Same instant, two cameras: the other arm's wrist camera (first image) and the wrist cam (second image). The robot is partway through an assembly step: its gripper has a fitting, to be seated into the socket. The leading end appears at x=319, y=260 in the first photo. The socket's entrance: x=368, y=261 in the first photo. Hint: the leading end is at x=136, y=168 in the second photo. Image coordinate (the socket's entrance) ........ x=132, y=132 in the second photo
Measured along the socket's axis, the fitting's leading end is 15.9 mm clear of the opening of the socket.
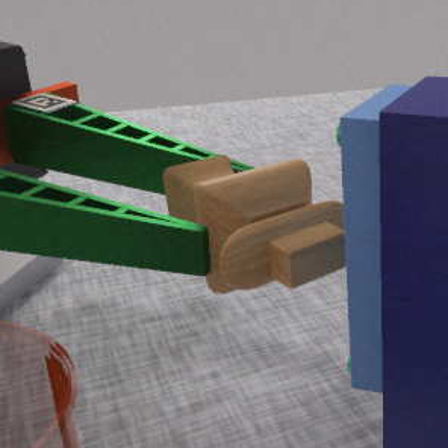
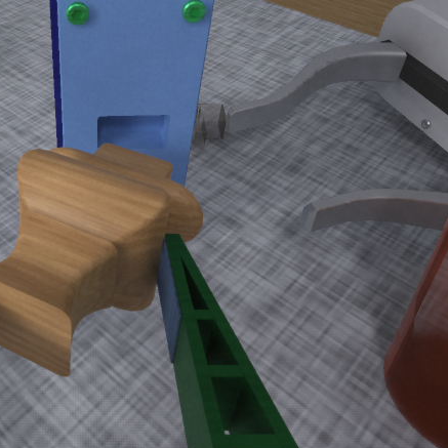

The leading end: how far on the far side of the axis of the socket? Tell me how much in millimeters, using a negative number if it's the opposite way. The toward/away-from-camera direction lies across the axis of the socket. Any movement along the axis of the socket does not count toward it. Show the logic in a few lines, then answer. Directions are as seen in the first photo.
The first photo: leading end at x=319, y=260, socket at x=368, y=261
The second photo: leading end at x=136, y=168, socket at x=132, y=132
Let g be the gap along the axis, d the offset away from the first photo's camera, and s the offset downward in the first photo
s ≈ 1.5 mm
In the first photo it looks 14.9 mm out along the axis: 0.96 g - 0.29 d = 14.9
In the second photo it looks -0.6 mm across the axis (right is positive): -0.95 d + 0.3 s = -0.6
Solving: g = 15.9 mm, d = 1.1 mm
Answer: +1.1

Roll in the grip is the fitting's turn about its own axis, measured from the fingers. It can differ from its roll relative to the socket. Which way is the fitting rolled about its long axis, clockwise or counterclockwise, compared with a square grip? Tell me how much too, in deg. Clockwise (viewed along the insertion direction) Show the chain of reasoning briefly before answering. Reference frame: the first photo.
Across its leading end, its midline runs from x=319, y=241 to x=319, y=277
Square in the fingers, that would run from x=319, y=241 to x=319, y=278
So it's rolled about 1° clockwise
Answer: Clockwise, 1 degree

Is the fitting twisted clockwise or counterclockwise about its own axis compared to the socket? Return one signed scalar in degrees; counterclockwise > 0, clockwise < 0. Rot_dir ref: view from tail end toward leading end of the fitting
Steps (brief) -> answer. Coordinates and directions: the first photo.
Across its leading end, its midline runs from x=319, y=241 to x=319, y=277
Matched to the socket, that would run from x=319, y=241 to x=319, y=278
So it's rolled about 1° clockwise
Answer: -1

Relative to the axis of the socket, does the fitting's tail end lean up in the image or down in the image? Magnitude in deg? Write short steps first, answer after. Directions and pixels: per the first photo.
Leading end at x=319, y=260
50 mm back along its center line: x=226, y=207
If it were straight, that would be at x=173, y=241
The difference has a component of 42.3 px up in the image
At about 3.0 px/mm, that's 42.3 / 3.0 = 14.1 mm
Its tail end leans asin(14.1 / 50) = 16° that way, so its leading end points down in the image
Answer: Up, 16 degrees

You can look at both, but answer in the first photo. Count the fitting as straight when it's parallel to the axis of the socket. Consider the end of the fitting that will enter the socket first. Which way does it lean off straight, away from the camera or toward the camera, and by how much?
Toward the camera, 24°

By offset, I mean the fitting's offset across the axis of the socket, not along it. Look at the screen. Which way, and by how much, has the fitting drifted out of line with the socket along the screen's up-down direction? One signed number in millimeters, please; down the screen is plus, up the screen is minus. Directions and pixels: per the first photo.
+1.5 mm

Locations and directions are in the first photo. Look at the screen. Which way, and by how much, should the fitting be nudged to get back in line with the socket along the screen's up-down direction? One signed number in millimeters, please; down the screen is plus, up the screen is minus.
-1.5 mm
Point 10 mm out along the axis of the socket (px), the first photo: x=336, y=257
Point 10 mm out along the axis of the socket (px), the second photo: x=135, y=152
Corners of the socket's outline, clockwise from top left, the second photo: x=97, y=116, x=170, y=114, x=166, y=148, x=97, y=149
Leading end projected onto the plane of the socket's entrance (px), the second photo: x=131, y=137
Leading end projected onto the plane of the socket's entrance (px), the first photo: x=368, y=266

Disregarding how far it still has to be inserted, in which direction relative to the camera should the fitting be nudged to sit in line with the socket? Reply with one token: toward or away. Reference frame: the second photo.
toward

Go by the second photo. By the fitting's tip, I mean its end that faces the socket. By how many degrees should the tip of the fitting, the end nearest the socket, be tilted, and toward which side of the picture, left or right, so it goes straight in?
27° to the left

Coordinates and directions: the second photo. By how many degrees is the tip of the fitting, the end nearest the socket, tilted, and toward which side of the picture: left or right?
27° to the right
